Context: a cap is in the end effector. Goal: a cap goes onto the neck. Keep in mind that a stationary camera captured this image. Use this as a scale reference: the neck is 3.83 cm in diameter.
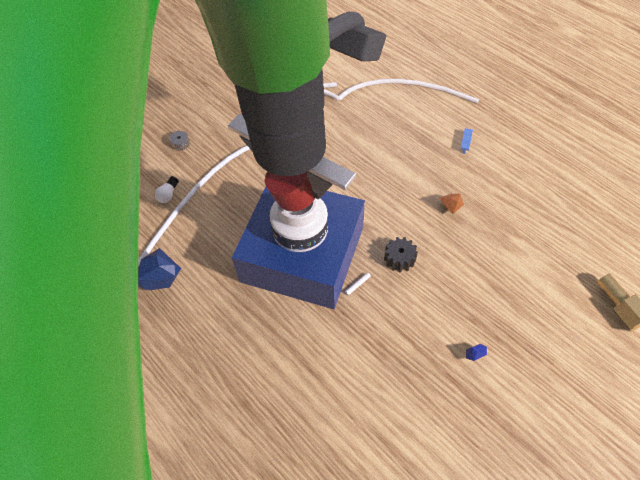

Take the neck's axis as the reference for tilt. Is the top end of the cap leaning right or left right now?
Left
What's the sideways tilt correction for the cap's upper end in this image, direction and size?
Right, 17°
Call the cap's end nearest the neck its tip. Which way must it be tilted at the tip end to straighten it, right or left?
left
